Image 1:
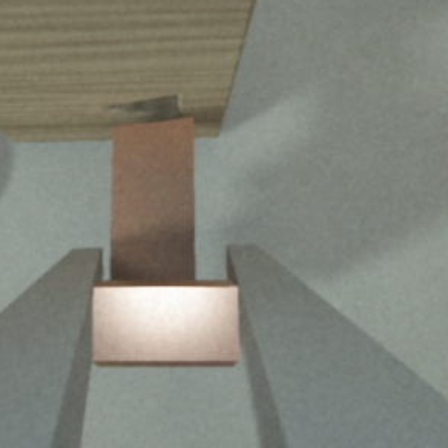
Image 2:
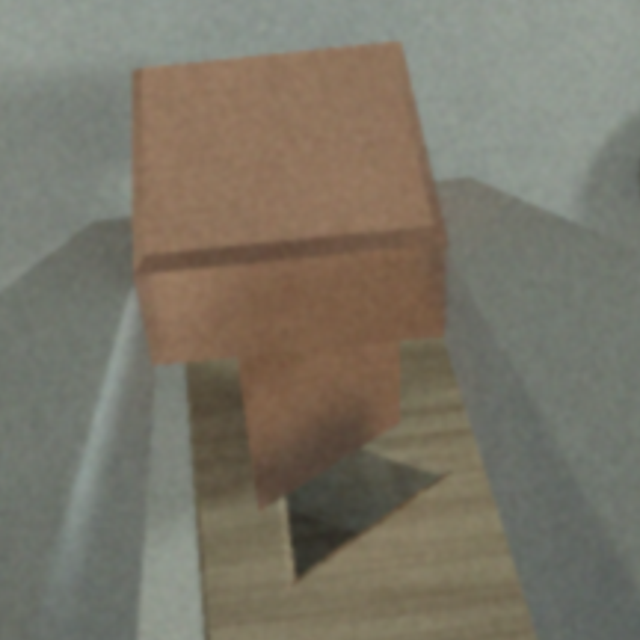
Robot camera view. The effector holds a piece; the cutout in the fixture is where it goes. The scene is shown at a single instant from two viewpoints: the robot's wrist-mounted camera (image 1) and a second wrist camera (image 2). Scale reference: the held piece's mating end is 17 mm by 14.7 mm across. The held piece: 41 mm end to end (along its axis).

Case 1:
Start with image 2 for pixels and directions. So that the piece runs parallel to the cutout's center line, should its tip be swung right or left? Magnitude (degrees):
1° right
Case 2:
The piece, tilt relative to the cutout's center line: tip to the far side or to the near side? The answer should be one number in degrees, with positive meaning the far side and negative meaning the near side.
0
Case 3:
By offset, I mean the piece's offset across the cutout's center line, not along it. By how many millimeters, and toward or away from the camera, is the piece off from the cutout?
5 mm away from the camera.
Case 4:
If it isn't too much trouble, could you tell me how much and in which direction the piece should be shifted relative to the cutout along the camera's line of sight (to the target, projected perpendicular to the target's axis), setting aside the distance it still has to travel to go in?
5 mm toward the camera
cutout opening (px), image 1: [149, 108]
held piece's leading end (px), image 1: [165, 125]
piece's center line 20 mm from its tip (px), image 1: [165, 234]
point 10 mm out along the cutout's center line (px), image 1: [150, 163]
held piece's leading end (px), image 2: [301, 434]
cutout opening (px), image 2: [336, 485]
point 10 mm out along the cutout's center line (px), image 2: [330, 428]
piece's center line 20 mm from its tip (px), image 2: [290, 308]
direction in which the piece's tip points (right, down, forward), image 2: [0.09, 0.69, 0.71]
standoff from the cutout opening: 0.002 m
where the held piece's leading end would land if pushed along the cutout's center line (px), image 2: [303, 446]
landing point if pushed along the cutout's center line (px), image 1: [165, 114]
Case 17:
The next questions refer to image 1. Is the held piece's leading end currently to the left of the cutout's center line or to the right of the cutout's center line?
right
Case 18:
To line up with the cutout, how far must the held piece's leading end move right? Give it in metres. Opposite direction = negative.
-0.003
